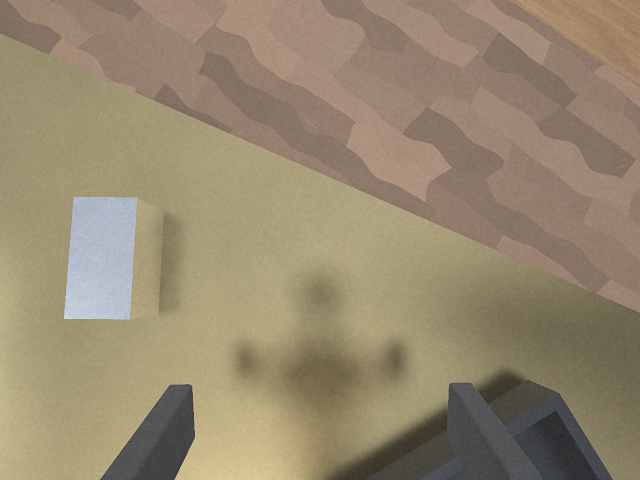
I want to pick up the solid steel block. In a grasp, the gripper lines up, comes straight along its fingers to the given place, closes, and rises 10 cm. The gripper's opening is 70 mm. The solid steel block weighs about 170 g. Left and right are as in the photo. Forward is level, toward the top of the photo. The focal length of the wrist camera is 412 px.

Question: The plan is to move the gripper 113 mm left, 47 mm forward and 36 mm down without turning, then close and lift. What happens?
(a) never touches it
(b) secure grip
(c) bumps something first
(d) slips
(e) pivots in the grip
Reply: c
